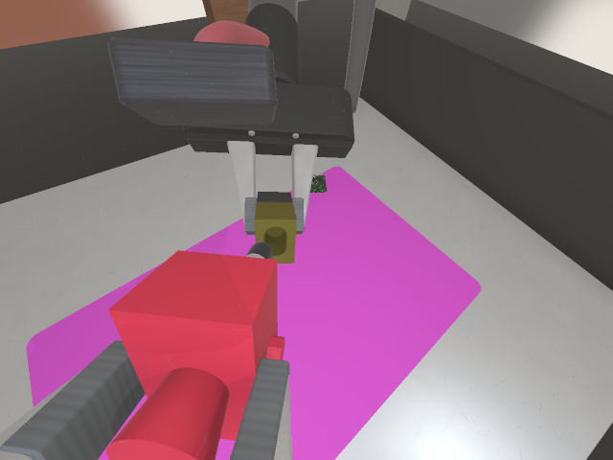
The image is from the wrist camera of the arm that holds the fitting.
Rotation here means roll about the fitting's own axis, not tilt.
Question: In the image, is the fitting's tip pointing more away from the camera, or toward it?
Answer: away
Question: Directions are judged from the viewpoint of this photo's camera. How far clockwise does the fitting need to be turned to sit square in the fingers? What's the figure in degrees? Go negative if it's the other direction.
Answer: 0.0
